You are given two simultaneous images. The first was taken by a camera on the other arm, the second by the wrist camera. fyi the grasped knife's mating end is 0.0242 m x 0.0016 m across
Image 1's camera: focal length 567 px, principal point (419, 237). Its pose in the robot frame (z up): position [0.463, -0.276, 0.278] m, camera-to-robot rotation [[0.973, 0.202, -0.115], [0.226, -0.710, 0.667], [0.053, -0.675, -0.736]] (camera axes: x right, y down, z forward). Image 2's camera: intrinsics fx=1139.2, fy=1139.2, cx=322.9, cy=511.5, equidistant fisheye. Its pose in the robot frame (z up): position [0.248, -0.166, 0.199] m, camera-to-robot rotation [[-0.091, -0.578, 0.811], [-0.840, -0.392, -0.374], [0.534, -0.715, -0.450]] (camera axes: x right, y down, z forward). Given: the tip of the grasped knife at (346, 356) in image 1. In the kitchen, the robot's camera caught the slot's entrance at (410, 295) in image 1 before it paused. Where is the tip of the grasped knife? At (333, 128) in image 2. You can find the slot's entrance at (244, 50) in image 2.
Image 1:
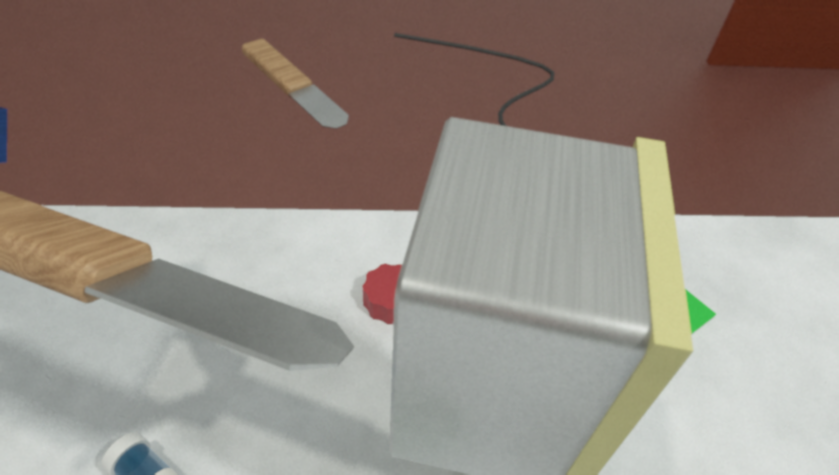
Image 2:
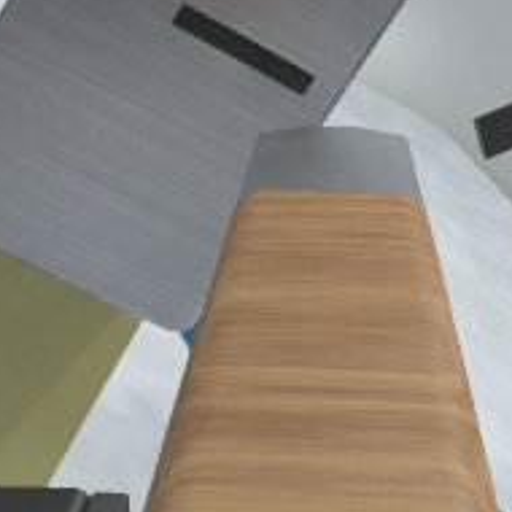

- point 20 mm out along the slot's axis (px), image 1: (332, 280)
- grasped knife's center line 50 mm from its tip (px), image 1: (162, 287)
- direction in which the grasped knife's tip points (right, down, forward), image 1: [0.94, 0.30, -0.19]
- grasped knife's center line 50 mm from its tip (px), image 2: (330, 207)
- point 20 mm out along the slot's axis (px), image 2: (249, 77)
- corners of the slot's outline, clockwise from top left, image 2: (183, 2), (315, 76), (302, 96), (170, 24)
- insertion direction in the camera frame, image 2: [-0.11, -0.59, 0.80]
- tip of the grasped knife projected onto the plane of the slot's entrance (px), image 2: (326, 111)
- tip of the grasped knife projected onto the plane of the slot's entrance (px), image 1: (391, 365)

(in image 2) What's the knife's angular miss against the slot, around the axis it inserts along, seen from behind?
31 degrees counterclockwise

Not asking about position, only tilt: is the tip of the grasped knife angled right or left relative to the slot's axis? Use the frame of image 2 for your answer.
right

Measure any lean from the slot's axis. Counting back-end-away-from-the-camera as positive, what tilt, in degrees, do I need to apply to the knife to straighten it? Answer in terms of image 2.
7 degrees

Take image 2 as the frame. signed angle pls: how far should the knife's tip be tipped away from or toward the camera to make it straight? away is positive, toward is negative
-7°

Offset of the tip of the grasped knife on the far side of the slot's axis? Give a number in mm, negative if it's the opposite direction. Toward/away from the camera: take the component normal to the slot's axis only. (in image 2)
15.6

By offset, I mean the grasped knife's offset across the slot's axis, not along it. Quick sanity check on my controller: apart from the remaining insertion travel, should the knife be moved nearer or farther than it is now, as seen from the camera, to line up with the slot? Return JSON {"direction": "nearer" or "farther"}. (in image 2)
{"direction": "nearer"}

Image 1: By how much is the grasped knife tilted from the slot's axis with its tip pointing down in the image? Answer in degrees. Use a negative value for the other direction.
7

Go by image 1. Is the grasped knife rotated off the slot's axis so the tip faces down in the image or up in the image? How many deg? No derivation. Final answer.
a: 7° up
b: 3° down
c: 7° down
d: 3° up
c
